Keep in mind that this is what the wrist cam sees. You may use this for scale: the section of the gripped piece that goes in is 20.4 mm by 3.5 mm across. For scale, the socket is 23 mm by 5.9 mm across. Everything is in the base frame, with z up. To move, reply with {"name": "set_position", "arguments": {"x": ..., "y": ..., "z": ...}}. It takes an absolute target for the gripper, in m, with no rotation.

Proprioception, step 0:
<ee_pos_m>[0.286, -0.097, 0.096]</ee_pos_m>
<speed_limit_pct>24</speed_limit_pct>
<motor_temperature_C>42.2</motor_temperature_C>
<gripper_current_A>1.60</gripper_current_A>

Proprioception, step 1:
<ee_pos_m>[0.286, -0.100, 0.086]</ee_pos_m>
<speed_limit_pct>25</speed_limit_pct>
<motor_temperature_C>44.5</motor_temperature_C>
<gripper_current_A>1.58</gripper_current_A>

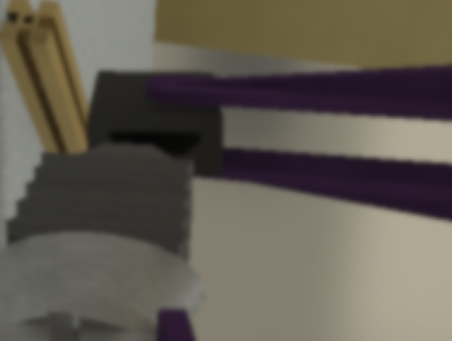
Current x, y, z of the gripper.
[0.286, -0.100, 0.086]
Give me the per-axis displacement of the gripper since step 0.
[0.000, -0.003, -0.010]
